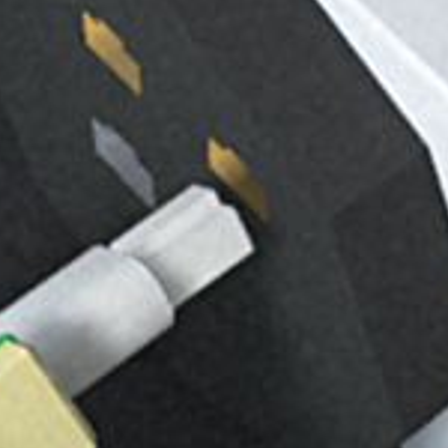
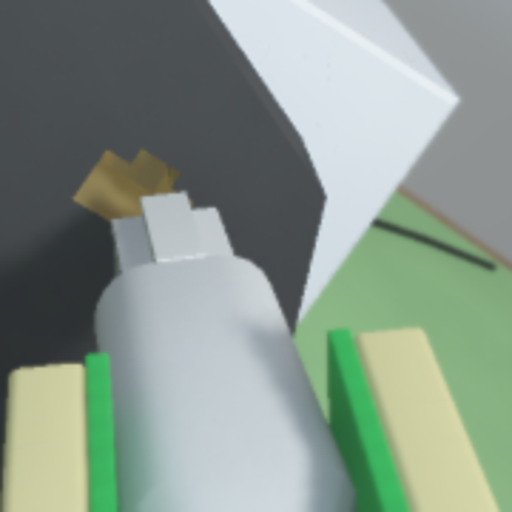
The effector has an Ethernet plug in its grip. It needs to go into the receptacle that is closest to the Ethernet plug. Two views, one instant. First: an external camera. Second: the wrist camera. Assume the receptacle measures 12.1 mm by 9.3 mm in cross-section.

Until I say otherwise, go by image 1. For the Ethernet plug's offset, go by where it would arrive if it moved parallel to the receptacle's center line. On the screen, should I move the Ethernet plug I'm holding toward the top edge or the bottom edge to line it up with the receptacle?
top
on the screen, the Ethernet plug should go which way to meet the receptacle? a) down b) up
b
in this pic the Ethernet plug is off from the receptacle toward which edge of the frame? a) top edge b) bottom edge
b
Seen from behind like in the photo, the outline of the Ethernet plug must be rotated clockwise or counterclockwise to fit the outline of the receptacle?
clockwise
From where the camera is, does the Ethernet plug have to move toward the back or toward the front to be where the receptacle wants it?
back
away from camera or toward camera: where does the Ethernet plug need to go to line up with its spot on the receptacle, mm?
away from camera, 2.1 mm
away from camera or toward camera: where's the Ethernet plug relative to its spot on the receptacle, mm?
toward camera, 2.1 mm
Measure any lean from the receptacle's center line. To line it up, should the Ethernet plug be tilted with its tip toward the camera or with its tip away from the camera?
Tilt it 4° with its tip toward the camera.
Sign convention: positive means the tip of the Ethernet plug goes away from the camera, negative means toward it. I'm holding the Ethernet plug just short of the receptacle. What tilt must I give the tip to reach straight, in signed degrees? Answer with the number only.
-4
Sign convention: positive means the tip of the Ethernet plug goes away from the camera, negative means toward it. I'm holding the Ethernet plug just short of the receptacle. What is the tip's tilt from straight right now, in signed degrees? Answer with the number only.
4
